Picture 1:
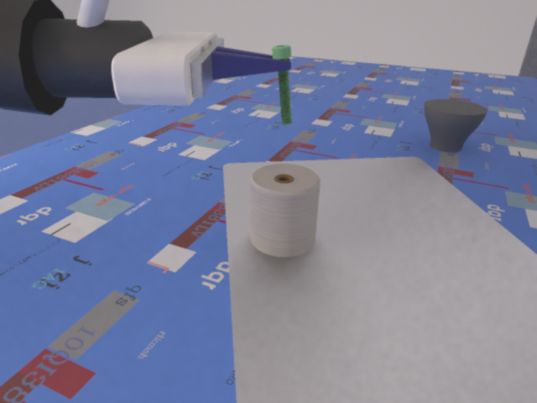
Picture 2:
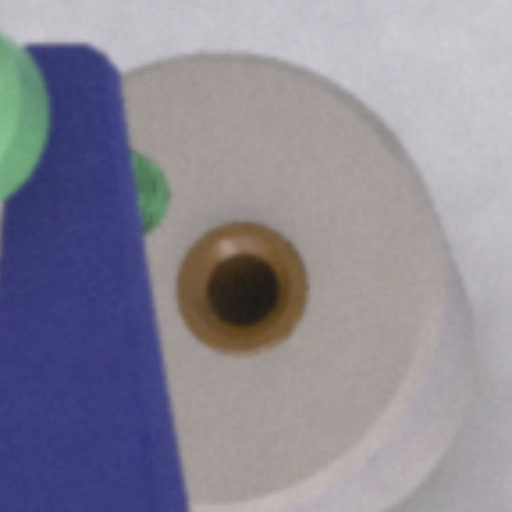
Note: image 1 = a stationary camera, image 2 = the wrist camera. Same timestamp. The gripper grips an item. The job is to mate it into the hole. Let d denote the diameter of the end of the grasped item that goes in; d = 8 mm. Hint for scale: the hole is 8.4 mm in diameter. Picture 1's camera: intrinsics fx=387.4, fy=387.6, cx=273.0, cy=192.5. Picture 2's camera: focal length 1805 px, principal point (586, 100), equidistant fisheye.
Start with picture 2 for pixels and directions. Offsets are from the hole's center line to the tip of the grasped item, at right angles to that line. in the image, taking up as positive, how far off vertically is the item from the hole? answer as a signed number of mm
+0.7 mm
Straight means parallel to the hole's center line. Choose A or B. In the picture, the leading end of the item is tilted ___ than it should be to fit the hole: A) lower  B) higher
B
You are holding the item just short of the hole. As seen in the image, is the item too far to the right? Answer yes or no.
No
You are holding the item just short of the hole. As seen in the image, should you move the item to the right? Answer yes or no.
Yes
